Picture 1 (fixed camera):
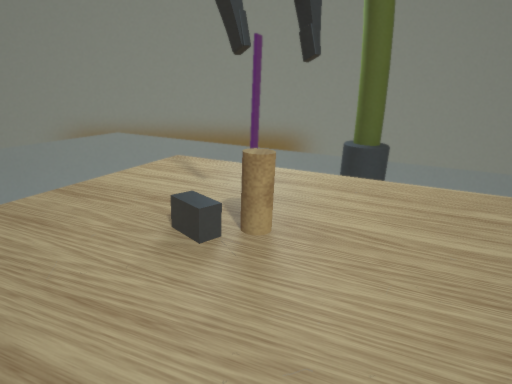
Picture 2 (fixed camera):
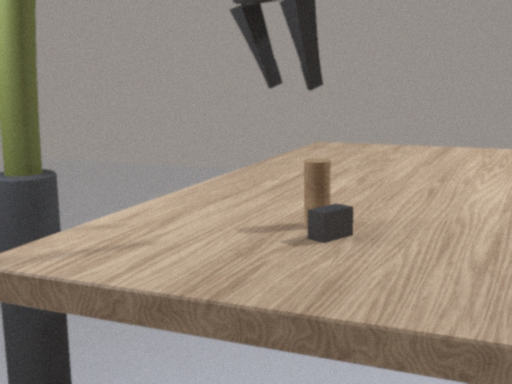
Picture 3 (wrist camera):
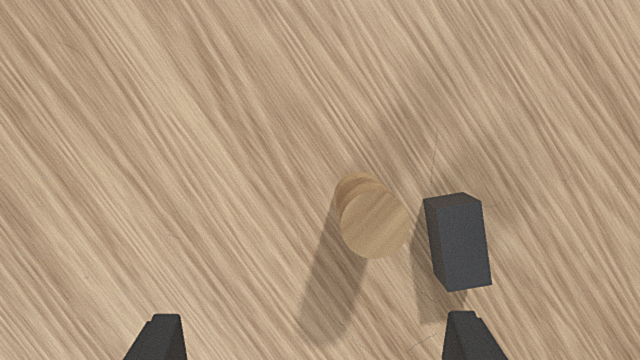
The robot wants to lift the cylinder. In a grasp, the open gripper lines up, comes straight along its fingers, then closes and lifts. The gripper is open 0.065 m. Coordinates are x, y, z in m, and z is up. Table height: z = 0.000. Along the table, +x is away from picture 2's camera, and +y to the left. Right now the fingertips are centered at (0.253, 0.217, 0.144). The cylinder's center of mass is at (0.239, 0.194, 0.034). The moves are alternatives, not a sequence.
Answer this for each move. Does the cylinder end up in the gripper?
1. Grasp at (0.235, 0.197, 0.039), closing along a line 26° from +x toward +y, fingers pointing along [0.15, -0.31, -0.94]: Yes.
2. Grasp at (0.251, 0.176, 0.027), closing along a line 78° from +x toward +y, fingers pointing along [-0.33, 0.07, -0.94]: No.
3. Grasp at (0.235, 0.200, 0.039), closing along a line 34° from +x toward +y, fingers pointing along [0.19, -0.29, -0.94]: Yes.
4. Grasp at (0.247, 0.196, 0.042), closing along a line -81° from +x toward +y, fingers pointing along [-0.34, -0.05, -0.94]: Yes.
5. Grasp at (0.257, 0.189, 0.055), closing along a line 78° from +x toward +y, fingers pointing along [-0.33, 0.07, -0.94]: No.
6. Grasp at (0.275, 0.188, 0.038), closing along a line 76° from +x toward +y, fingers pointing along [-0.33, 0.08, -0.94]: No.
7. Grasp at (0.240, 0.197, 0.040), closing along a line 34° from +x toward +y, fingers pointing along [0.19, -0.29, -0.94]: Yes.
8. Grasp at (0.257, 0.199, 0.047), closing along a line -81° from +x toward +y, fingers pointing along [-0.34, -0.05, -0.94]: No.
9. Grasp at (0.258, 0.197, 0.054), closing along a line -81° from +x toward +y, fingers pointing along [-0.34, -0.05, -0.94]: No.
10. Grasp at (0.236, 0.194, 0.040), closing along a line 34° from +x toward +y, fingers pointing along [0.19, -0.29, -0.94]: Yes.
